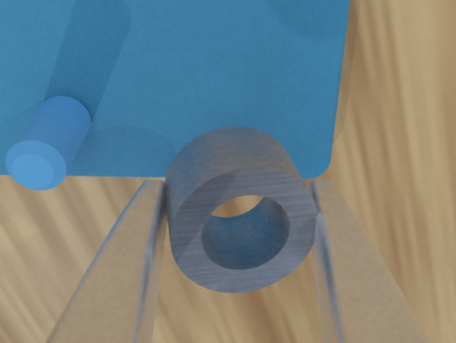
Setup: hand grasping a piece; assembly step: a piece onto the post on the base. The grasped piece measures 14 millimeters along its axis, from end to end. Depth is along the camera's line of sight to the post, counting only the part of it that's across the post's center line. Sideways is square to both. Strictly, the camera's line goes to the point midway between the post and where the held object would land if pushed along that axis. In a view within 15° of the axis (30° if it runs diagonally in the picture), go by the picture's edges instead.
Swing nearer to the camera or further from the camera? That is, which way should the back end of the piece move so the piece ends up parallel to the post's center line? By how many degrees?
further, 7 deg
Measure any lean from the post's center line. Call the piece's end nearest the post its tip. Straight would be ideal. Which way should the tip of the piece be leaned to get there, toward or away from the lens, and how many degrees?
Toward the lens, 7°
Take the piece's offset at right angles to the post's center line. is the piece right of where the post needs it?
yes
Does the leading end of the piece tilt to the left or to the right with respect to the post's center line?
left
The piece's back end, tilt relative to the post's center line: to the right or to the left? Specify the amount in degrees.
right, 9 deg
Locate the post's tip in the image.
[32, 171]
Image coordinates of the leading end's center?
[230, 184]
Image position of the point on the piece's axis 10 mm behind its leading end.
[240, 217]
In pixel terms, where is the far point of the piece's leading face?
[210, 237]
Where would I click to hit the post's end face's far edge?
[29, 187]
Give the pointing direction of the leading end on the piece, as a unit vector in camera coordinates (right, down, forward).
[-0.21, -0.41, 0.89]
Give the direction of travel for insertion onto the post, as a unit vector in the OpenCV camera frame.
[-0.02, -0.47, 0.88]
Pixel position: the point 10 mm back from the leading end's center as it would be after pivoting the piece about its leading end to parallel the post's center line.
[229, 220]
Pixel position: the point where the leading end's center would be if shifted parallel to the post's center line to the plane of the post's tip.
[230, 171]
